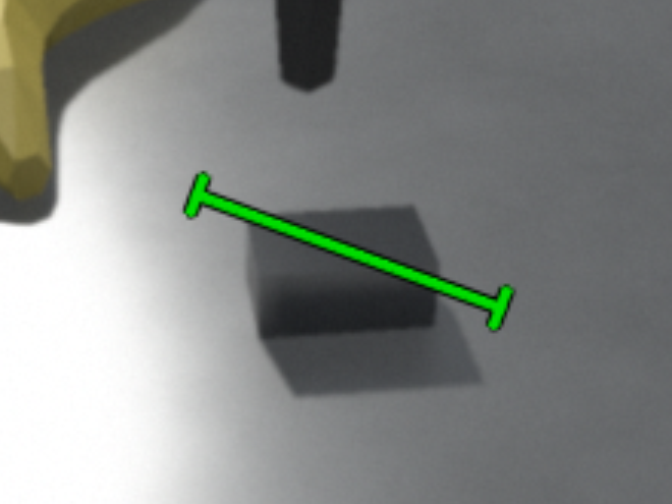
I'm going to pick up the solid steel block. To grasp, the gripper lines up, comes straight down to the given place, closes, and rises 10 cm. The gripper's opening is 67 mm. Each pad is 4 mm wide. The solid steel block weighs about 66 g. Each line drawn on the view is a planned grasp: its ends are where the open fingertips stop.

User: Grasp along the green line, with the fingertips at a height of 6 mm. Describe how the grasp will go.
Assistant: It slips out as the fingers close.
